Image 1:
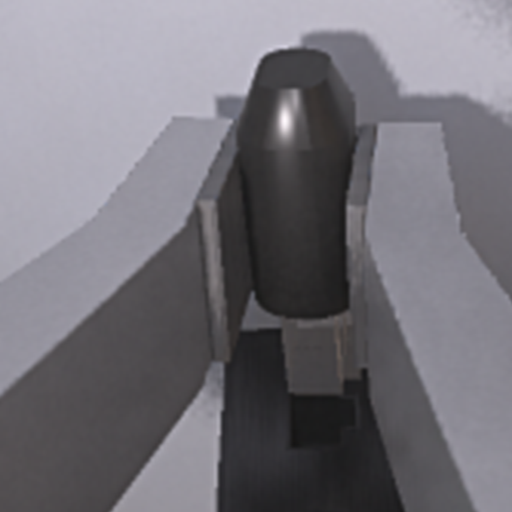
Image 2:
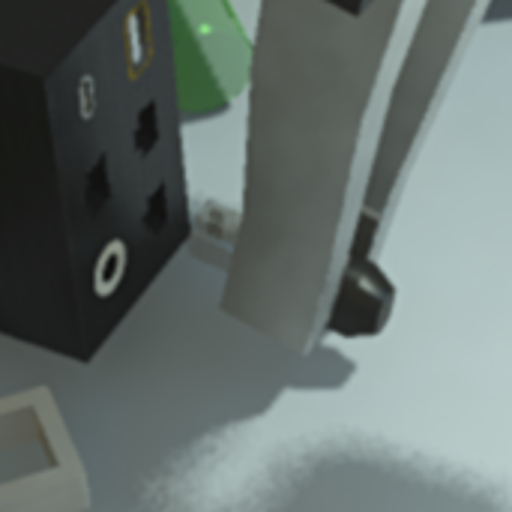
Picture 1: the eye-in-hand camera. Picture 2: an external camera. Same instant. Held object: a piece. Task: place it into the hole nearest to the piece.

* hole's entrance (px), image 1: [314, 414]
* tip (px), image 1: [319, 367]
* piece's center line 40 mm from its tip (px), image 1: [296, 110]
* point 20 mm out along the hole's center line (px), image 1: [301, 322]
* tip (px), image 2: [199, 227]
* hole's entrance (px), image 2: [157, 210]
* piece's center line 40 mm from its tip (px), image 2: [362, 301]
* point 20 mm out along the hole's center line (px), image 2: [237, 236]
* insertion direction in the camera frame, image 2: [-0.90, -0.29, 0.32]
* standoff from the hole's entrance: 11.4 mm
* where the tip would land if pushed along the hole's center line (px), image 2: [153, 212]
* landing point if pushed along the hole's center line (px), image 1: [325, 416]

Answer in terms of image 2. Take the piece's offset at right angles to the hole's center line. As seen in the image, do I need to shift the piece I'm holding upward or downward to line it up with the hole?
upward

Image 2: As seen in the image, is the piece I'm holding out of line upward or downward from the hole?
downward

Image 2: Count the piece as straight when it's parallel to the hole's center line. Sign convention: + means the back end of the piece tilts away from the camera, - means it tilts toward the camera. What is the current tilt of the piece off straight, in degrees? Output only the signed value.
+6

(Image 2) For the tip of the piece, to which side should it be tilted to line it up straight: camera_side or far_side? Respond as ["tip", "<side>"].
["tip", "far_side"]

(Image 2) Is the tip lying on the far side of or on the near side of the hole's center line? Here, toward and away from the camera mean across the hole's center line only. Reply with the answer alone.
near side

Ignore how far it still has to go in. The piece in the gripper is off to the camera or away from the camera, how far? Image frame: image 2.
To the camera, 1.5 mm.

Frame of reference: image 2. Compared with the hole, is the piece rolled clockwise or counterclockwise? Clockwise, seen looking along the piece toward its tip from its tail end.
clockwise

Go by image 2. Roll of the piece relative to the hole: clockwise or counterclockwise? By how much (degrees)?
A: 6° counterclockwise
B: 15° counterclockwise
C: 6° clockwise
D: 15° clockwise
C

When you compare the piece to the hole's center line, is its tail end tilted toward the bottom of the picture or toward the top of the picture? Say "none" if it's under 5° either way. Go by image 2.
down

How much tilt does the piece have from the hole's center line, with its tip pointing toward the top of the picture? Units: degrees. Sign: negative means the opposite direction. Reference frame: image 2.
+6
